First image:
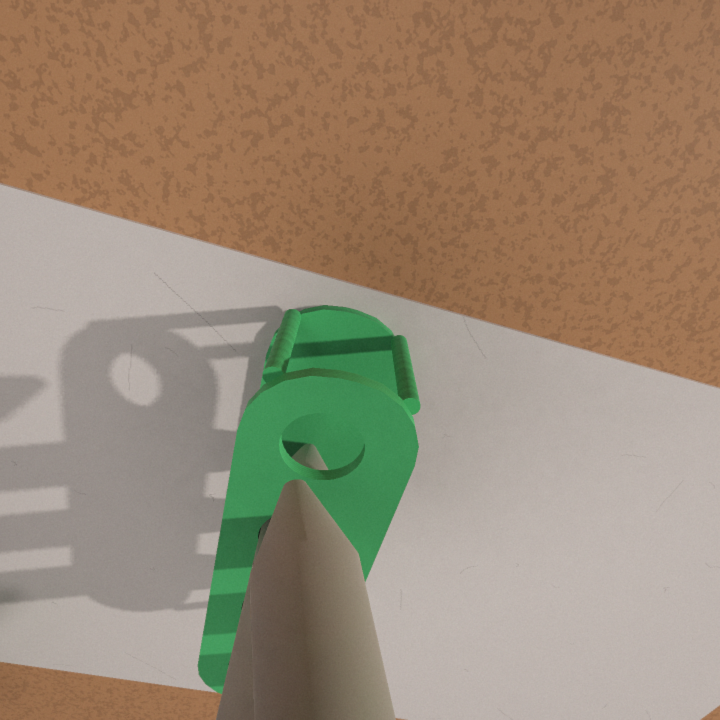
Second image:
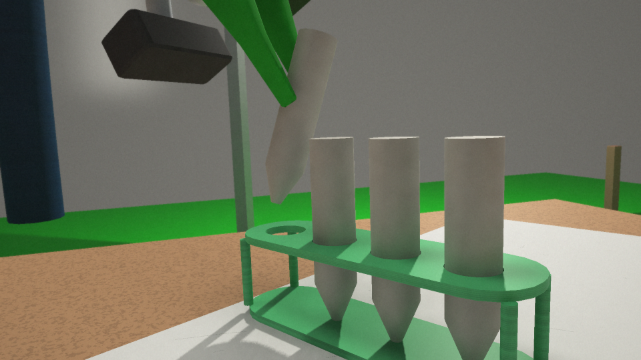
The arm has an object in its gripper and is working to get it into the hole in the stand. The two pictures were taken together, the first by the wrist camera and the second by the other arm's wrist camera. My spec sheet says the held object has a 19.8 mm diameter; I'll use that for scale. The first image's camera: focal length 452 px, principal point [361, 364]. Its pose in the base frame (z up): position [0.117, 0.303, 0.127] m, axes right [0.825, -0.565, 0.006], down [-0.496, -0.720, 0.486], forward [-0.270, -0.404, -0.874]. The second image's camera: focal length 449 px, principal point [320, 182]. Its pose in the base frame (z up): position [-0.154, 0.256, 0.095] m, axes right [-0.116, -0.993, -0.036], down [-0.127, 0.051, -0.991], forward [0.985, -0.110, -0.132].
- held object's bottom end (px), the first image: [294, 486]
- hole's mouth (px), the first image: [322, 448]
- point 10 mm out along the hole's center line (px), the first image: [318, 477]
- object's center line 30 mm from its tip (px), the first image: [315, 643]
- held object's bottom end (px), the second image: [275, 202]
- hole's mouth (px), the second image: [285, 230]
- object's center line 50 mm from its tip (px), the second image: [300, 105]
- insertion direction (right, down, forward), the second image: [0.04, 0.99, 0.13]
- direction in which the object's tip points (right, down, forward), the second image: [-0.25, 0.97, 0.04]
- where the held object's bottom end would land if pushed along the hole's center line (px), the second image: [277, 231]
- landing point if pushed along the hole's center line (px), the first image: [302, 441]
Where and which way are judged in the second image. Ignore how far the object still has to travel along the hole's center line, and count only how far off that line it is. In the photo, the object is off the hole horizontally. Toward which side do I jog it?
The right side
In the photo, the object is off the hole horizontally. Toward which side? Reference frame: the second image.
The left side
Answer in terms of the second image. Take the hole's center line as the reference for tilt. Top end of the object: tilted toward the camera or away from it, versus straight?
Away
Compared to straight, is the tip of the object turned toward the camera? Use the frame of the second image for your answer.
Yes
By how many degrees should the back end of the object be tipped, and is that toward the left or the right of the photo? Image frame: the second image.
16.9°, toward the left.
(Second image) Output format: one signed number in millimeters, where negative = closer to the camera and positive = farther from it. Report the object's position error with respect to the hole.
-2.7
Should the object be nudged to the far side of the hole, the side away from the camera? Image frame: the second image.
Yes
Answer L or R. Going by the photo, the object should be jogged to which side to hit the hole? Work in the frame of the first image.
R
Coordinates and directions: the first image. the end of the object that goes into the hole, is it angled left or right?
left
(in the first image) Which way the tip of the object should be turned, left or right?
It should be turned to the right.
